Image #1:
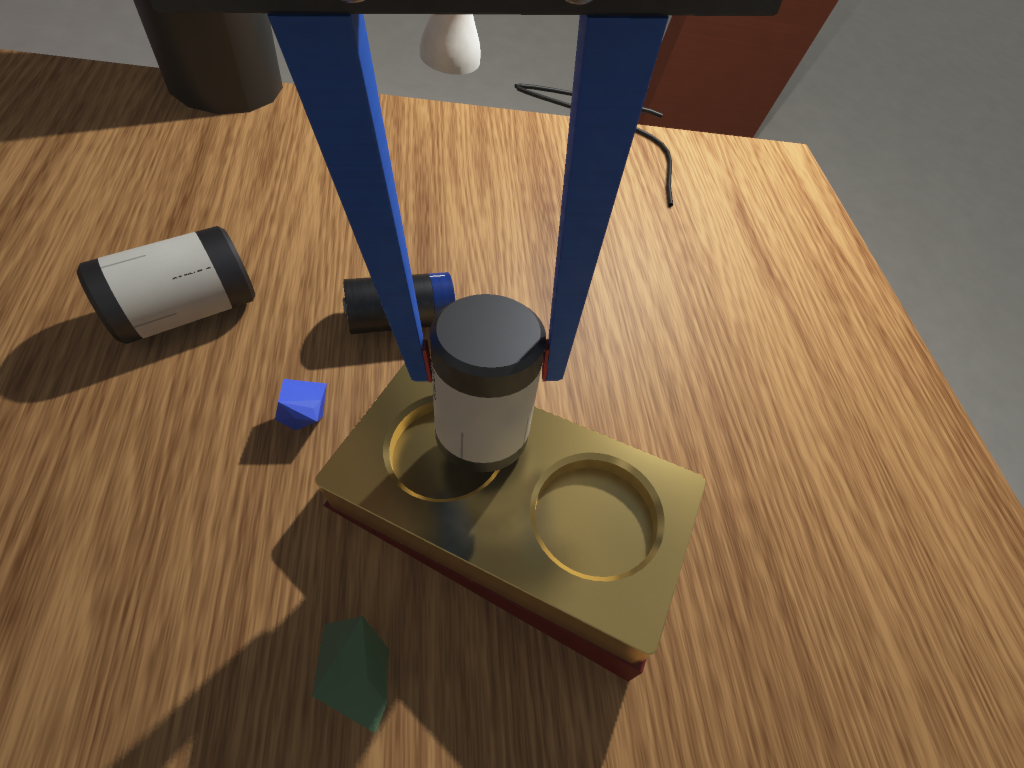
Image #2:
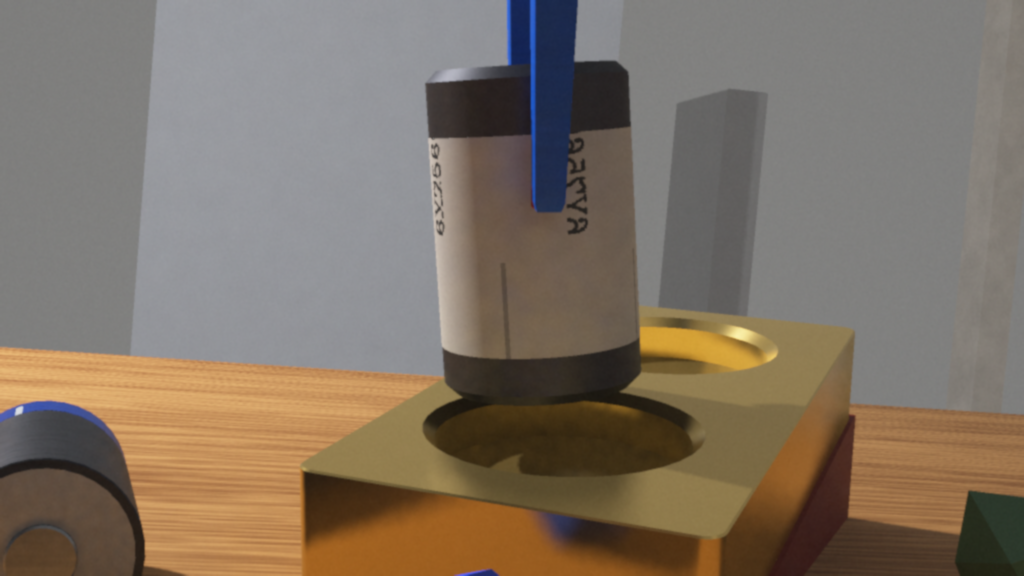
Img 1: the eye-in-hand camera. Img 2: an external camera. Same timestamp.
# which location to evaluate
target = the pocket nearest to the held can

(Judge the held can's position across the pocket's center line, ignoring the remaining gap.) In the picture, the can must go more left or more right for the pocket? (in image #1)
More left
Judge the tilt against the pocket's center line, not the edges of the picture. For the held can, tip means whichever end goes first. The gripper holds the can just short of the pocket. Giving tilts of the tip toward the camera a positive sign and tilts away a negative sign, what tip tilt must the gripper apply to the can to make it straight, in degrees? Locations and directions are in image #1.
-3°
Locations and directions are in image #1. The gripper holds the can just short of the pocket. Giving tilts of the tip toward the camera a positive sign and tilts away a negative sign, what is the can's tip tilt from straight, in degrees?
+3°
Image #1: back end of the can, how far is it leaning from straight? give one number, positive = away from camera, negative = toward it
+3°
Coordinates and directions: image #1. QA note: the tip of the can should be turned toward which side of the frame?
Right
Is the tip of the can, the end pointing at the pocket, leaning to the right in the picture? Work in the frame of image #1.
No
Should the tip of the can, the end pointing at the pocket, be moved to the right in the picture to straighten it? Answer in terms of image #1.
Yes
